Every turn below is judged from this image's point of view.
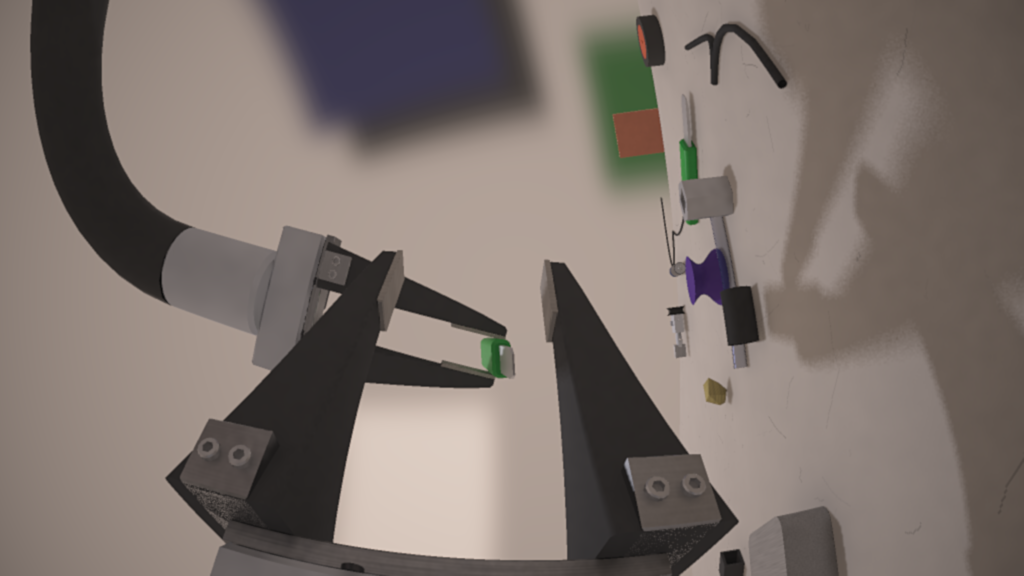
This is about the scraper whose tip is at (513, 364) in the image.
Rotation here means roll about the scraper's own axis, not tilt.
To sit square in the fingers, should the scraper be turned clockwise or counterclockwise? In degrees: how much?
Clockwise, 17°
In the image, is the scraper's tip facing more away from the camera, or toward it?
Toward
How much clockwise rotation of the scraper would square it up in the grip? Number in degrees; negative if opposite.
+17
